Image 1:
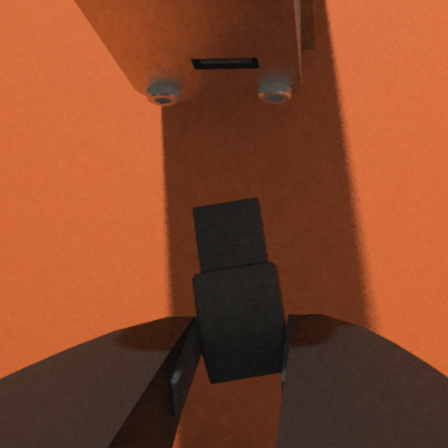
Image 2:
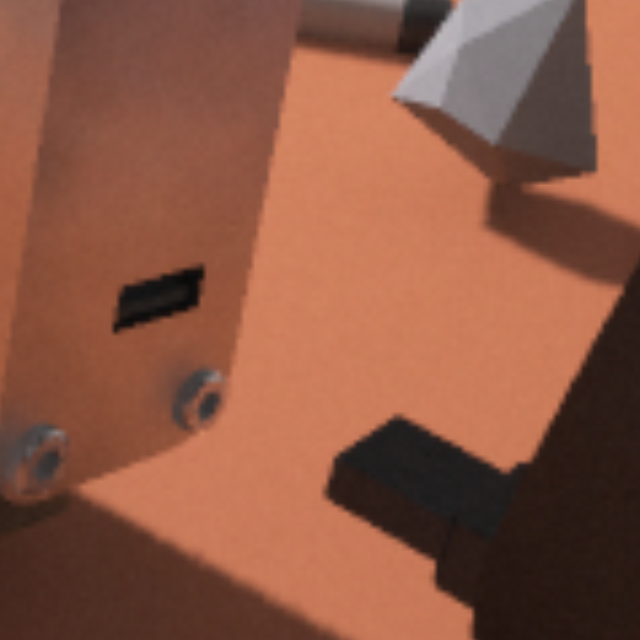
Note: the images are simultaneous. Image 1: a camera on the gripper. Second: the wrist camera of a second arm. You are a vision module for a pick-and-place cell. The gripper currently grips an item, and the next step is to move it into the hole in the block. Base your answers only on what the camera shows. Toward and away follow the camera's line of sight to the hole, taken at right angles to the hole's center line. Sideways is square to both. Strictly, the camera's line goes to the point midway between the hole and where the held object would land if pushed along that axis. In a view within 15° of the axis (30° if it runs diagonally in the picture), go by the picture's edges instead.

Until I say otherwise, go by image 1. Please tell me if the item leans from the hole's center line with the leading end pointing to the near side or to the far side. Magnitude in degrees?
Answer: near side, 3.6°

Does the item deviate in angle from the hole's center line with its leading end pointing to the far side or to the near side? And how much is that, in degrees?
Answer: near side, 3.6°

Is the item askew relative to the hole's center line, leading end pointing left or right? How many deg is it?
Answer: left, 8.8°

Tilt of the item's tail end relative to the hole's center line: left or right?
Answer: right

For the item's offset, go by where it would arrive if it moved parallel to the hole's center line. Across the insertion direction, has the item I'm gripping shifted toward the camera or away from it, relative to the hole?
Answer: It has shifted away from the camera.

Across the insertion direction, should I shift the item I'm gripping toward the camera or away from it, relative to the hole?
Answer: I should shift it toward the camera.

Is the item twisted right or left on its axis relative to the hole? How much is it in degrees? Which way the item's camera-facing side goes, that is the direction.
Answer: 0.0°

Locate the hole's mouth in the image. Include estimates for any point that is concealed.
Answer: x=225, y=63

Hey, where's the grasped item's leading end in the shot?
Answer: x=226, y=203

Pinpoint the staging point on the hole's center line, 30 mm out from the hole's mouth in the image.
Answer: x=222, y=220

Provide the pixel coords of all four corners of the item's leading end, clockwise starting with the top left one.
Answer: x=191, y=207, x=257, y=196, x=259, y=200, x=195, y=210

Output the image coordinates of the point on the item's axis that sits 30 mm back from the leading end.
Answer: x=249, y=371

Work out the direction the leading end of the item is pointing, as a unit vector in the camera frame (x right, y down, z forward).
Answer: [-0.16, -0.97, 0.20]

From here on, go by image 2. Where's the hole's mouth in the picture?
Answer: x=160, y=297

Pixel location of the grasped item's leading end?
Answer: x=360, y=454

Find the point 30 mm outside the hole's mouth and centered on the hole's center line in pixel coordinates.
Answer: x=405, y=430

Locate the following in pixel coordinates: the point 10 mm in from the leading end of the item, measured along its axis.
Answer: x=457, y=508

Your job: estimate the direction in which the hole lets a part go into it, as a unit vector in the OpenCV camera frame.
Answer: [-0.72, -0.31, 0.62]

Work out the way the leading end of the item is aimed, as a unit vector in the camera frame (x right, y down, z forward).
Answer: [-0.79, -0.37, 0.48]

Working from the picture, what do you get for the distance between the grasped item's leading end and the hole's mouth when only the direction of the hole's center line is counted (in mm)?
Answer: 26.0 mm

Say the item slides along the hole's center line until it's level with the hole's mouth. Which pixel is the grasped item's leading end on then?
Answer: x=153, y=337

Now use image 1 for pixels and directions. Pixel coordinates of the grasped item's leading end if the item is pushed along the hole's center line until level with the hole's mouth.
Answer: x=228, y=72
